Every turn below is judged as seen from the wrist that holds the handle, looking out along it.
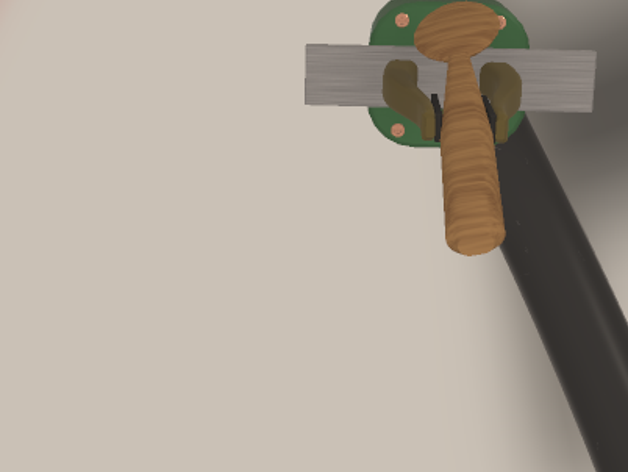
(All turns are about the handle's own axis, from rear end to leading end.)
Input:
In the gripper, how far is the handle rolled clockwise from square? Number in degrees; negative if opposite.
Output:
14.4
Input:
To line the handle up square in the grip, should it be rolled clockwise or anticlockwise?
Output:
Anticlockwise
